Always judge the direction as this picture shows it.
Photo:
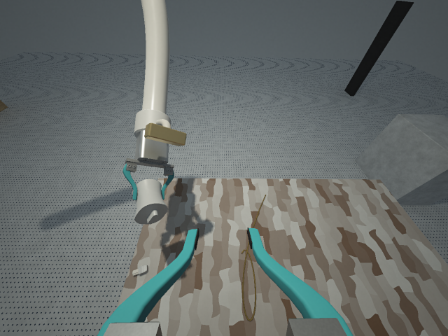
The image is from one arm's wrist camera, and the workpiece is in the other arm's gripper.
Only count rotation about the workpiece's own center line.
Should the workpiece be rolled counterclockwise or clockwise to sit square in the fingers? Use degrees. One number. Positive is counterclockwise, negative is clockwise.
11
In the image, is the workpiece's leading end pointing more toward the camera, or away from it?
toward
